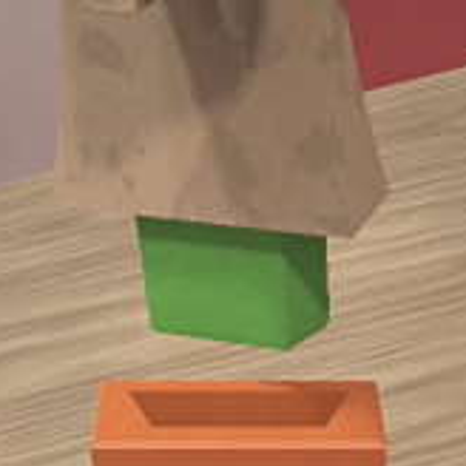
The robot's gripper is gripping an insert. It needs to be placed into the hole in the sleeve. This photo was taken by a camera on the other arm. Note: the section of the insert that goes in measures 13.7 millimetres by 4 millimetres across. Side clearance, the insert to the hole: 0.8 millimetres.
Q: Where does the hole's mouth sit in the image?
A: (238, 409)

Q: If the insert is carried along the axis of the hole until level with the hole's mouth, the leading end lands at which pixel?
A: (230, 372)

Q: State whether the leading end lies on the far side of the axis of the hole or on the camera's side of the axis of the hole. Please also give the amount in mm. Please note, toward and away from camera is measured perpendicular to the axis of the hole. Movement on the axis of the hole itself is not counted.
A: Far side, 5.6 mm

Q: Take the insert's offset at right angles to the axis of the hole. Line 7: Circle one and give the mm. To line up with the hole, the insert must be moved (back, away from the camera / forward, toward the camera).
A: Forward, toward the camera, 5.6 mm

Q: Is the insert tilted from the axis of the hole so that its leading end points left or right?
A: Right

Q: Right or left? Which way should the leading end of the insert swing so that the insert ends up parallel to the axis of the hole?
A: Left

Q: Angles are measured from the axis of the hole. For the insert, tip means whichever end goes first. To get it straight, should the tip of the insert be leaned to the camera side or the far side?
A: Lean it 4° to the camera side.

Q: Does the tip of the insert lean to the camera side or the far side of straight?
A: It leans to the far side, by 4°.

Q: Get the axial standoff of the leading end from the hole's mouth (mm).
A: 3.4 mm

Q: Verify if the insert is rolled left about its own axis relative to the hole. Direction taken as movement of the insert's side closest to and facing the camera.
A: Yes

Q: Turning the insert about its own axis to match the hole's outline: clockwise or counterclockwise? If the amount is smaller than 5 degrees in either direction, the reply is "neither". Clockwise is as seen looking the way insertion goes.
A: Counterclockwise

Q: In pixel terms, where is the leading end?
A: (230, 328)
